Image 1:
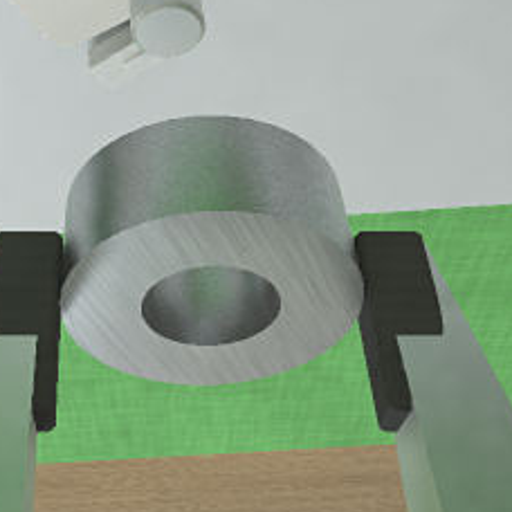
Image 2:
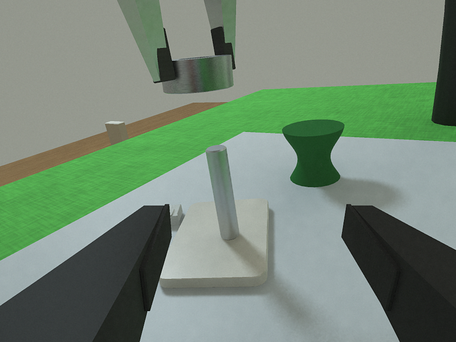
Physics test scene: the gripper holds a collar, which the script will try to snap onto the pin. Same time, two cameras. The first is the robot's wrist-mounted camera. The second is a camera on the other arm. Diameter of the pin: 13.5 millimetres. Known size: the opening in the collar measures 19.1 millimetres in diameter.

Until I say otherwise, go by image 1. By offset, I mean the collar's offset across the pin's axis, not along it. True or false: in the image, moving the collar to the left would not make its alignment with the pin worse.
True

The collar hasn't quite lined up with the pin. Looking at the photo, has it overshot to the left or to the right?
It has overshot to the right.

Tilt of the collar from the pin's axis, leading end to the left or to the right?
right

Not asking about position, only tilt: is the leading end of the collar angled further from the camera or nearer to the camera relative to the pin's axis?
further

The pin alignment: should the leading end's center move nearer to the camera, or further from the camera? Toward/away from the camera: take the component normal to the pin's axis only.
nearer
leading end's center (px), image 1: [202, 211]
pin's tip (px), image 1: [168, 32]
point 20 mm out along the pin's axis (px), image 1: [178, 113]
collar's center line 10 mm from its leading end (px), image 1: [207, 266]
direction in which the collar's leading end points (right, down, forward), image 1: [0.00, -0.67, 0.74]
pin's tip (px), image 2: [215, 147]
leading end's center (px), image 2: [198, 88]
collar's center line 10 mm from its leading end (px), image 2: [196, 70]
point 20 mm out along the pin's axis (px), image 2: [210, 116]
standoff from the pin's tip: 37 mm
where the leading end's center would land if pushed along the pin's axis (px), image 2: [209, 148]
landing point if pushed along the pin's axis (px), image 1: [180, 47]

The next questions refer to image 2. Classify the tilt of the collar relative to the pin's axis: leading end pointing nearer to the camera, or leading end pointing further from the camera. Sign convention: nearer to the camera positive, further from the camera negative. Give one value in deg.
0
